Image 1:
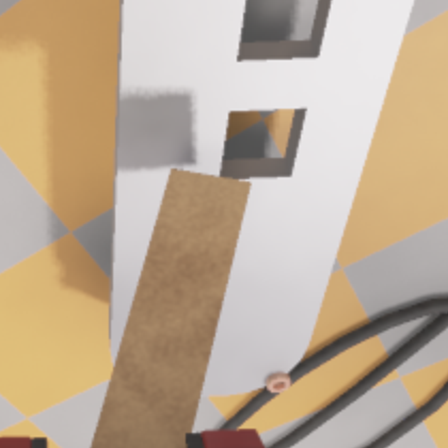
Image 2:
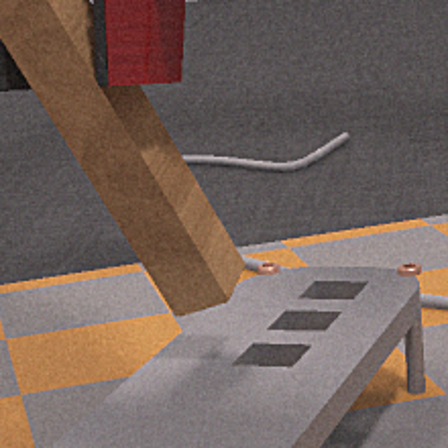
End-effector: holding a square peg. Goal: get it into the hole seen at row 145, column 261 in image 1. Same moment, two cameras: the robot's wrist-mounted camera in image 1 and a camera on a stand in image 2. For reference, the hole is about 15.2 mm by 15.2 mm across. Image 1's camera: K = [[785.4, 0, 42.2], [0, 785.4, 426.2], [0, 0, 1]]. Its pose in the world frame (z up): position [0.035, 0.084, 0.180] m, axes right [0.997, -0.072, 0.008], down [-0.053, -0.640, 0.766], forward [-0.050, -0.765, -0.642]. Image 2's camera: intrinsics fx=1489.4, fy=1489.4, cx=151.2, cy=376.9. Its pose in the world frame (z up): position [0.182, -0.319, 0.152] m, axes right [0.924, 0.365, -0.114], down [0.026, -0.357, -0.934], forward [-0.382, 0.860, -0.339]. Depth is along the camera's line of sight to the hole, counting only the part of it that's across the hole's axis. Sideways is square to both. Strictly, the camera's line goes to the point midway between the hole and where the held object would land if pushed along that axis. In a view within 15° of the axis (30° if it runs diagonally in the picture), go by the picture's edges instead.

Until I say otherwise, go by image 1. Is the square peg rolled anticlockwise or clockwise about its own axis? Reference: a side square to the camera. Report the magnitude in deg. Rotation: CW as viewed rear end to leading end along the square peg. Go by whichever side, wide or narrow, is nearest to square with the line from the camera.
3° anticlockwise
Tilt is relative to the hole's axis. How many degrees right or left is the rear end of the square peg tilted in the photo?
23° left.
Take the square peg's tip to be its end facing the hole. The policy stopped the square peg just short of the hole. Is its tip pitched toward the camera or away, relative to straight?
Its tip is pitched toward the camera.
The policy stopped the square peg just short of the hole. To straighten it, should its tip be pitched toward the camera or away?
Its tip should be pitched away from the camera.
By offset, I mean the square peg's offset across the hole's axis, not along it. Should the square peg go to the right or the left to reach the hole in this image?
The right
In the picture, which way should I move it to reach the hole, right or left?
right
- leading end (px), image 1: (207, 198)
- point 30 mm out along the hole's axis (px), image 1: (292, 235)
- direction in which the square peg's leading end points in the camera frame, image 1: [0.28, -0.89, 0.35]
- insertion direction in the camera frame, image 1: [-0.01, -0.77, 0.64]
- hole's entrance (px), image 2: (272, 354)
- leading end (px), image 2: (212, 293)
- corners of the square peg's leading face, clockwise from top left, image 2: (197, 284), (243, 270), (228, 302), (181, 316)
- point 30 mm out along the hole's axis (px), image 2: (260, 231)
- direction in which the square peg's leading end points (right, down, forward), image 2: [0.49, 0.76, 0.43]
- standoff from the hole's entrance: 16 mm
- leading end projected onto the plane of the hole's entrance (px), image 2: (218, 355)
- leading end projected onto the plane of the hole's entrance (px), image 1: (196, 154)
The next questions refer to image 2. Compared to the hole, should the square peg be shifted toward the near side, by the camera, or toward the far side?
Toward the near side, 4 mm.
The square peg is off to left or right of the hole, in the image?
Left
